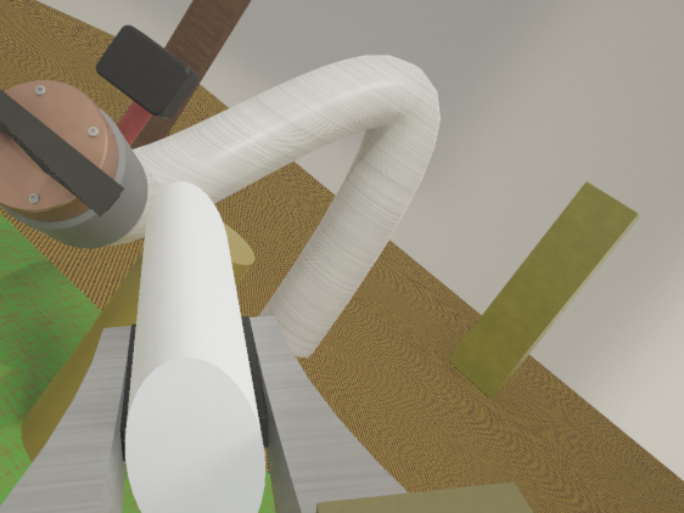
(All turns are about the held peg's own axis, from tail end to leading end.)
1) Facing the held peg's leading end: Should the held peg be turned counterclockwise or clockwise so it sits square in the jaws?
counterclockwise
